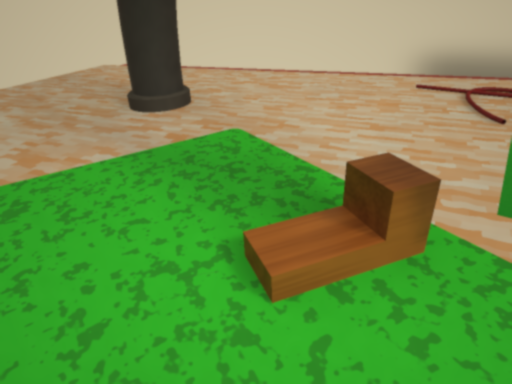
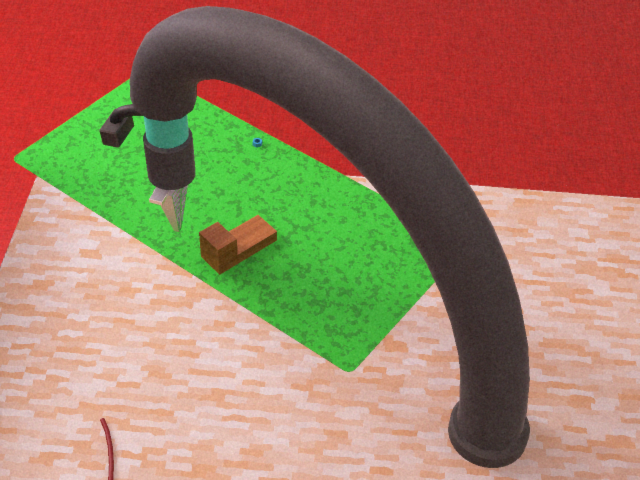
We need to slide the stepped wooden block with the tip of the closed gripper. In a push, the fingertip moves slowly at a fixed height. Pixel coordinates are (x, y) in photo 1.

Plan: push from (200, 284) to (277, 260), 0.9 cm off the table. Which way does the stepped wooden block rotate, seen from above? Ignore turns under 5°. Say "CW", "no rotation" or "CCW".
no rotation
